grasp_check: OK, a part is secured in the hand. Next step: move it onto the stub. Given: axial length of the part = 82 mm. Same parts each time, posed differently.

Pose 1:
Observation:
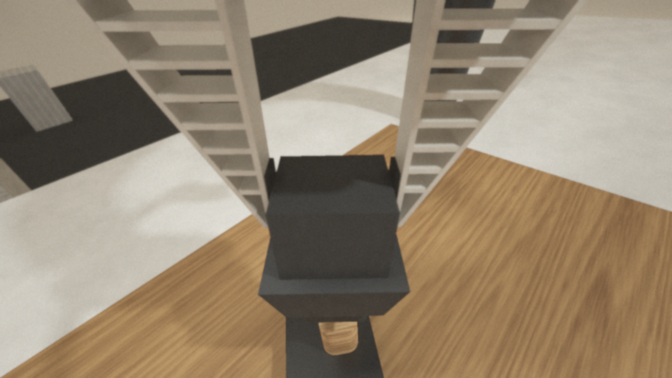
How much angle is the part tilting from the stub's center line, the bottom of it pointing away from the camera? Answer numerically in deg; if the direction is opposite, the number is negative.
0

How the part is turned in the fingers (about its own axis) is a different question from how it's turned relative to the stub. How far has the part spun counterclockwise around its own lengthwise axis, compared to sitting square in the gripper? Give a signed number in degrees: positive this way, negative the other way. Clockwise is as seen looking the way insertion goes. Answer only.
0

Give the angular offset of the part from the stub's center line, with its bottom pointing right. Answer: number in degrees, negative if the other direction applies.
-4

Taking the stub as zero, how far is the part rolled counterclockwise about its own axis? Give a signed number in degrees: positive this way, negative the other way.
-7

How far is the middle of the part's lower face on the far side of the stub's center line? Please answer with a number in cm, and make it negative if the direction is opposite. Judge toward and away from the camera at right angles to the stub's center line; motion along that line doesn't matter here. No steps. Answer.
-0.2
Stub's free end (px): (337, 320)
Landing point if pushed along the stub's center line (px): (337, 324)
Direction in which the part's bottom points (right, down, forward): [0.01, 0.78, 0.62]

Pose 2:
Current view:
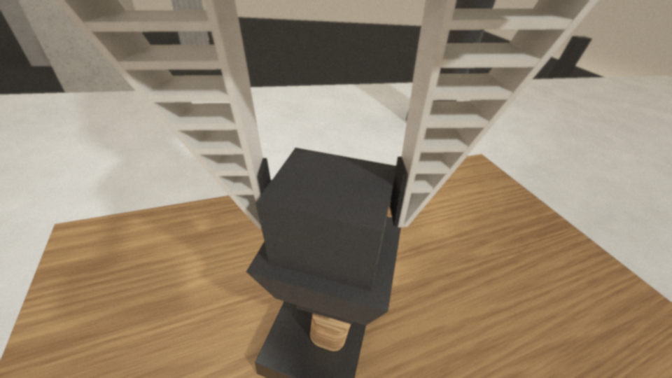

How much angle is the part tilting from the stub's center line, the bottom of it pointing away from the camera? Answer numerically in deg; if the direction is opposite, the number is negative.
+1

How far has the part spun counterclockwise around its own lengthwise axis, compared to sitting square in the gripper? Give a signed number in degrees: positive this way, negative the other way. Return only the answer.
-17

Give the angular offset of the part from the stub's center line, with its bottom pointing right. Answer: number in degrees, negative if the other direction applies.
+5

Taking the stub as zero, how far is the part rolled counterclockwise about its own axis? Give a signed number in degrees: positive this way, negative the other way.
+1

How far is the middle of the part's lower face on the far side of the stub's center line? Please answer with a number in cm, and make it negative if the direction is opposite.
+0.1

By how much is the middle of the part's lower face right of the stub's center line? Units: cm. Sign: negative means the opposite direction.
-0.3
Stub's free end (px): (332, 315)
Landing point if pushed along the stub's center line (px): (327, 312)
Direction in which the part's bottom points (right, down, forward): [-0.02, 0.75, 0.66]

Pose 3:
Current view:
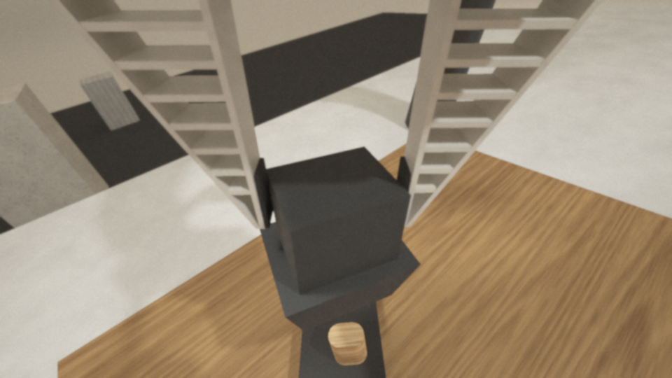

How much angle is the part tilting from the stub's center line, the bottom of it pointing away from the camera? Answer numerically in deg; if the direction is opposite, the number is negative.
+2

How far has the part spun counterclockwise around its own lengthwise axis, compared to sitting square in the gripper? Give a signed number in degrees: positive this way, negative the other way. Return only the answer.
+22

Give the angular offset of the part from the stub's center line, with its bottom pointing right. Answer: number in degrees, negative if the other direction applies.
-7

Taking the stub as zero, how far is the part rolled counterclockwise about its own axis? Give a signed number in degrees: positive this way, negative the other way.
+22

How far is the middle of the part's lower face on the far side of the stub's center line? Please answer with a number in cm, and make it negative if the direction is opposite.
-0.2

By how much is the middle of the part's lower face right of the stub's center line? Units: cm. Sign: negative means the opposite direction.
-0.1
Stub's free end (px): (346, 334)
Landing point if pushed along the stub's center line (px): (344, 338)
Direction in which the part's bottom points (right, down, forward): [0.00, 0.77, 0.64]

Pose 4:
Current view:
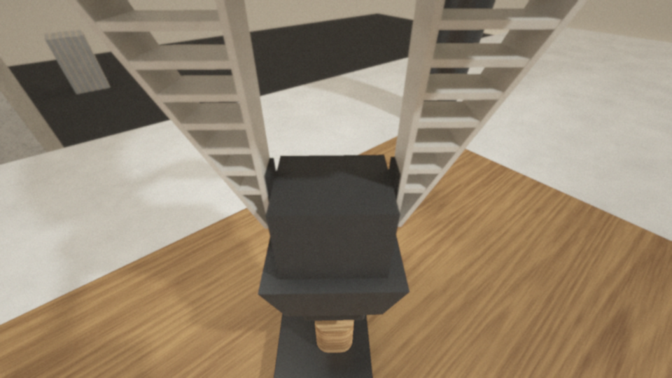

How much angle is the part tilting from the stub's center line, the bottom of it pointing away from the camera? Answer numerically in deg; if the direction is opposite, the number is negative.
0

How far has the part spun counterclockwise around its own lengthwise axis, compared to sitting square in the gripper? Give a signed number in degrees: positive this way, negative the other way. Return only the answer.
0

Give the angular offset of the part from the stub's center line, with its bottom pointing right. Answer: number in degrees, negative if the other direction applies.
0

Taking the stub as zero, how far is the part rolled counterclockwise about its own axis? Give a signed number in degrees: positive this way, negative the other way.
0

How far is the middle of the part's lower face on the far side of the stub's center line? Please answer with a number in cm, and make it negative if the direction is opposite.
0.0

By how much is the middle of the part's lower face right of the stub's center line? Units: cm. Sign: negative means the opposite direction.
0.0
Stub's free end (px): (334, 318)
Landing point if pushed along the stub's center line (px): (334, 318)
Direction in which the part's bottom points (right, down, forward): [0.00, 0.77, 0.64]

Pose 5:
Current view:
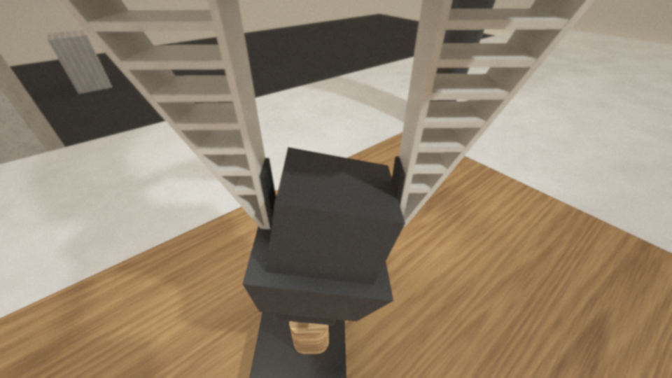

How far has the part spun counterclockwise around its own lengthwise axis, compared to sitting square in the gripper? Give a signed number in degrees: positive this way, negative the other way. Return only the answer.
0

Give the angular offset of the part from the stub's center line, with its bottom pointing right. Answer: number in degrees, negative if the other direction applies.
-13

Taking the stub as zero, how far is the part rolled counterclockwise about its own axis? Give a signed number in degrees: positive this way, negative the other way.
0

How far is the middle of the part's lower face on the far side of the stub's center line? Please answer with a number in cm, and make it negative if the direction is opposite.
-0.3

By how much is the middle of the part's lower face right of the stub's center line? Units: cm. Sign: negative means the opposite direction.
0.0
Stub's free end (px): (308, 320)
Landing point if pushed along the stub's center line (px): (308, 325)
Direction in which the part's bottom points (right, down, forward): [-0.22, 0.77, 0.59]

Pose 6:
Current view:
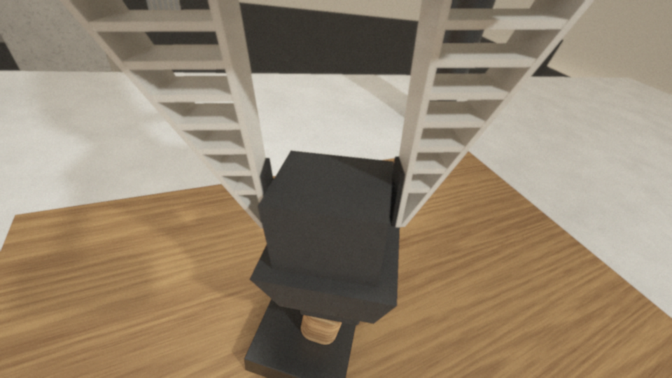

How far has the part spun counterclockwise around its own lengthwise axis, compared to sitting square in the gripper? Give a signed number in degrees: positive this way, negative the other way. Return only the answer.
-12

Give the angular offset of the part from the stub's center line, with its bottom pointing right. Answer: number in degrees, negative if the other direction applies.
+10

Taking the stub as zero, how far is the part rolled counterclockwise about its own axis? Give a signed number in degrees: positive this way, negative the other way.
+3

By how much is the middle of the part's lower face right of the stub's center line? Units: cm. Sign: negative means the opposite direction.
+0.3
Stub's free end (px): (325, 309)
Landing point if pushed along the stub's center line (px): (329, 310)
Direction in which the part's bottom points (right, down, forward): [0.00, 0.77, 0.64]

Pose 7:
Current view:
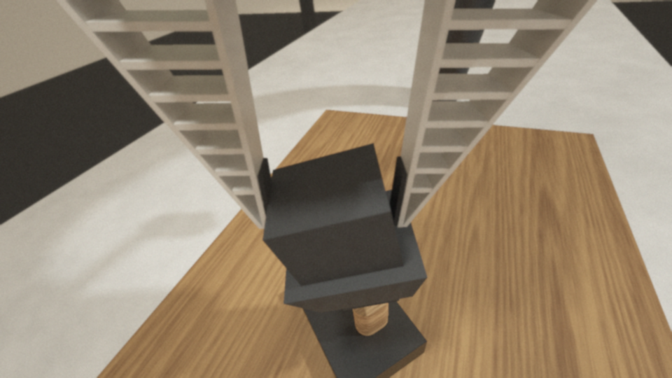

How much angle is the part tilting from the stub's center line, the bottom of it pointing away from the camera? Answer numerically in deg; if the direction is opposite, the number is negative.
+4

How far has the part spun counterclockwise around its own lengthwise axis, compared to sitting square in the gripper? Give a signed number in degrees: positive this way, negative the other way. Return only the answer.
+2

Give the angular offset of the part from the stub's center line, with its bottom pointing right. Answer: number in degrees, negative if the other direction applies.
+10

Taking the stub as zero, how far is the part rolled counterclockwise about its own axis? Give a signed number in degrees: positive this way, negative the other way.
-26

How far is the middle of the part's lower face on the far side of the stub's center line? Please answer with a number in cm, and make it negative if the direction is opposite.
-0.2

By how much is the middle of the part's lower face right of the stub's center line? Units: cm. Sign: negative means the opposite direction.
-0.1
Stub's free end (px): (370, 300)
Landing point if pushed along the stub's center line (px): (369, 303)
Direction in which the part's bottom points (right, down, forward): [0.28, 0.66, 0.69]

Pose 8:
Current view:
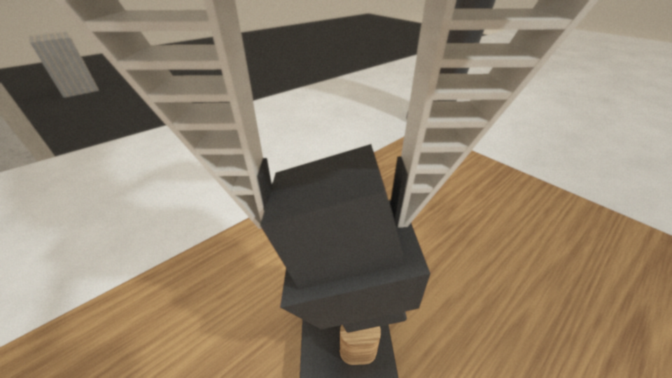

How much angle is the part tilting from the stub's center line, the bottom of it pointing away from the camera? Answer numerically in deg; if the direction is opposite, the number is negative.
-2

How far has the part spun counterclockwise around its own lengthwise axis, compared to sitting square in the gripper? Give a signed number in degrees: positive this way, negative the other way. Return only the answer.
+1

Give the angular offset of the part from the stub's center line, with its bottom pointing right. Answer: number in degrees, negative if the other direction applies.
+18

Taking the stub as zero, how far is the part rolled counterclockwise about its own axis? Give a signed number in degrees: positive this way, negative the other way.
0

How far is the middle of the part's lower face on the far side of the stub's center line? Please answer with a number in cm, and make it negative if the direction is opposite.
+0.2

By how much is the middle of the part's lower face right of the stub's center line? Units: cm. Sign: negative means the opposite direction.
+0.5
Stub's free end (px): (360, 330)
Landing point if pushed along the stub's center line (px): (369, 328)
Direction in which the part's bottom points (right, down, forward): [0.30, 0.79, 0.53]
